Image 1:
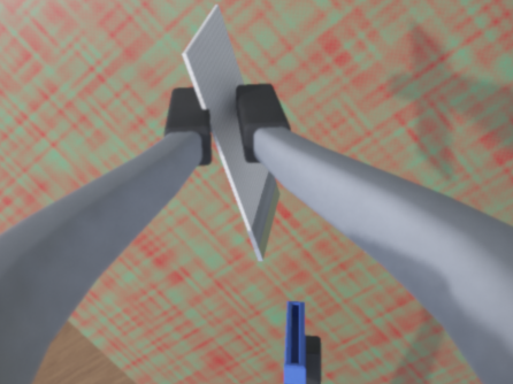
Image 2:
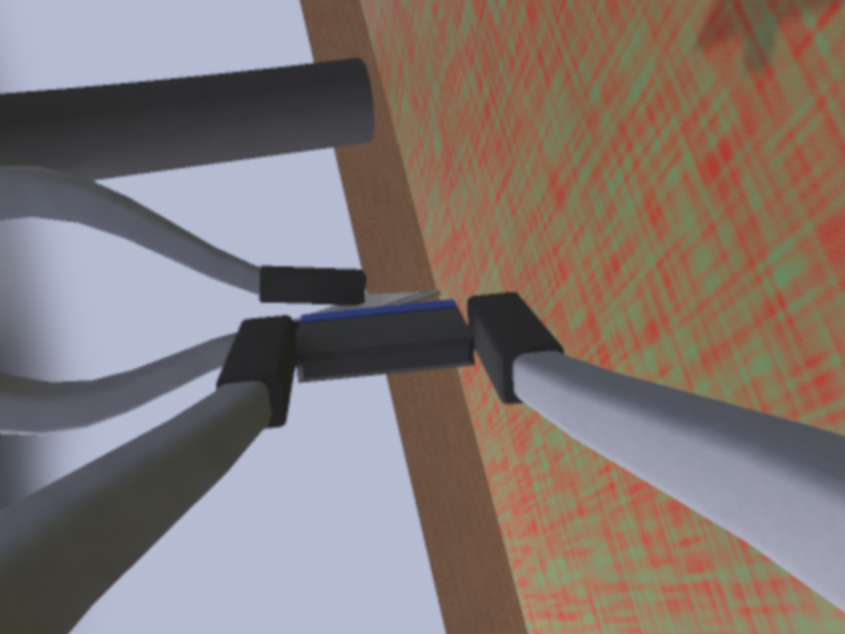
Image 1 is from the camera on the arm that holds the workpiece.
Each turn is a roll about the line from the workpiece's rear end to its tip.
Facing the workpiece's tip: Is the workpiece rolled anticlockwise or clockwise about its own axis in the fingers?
Anticlockwise
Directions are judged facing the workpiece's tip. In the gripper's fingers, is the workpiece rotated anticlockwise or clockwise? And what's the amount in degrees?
Anticlockwise, 17 degrees
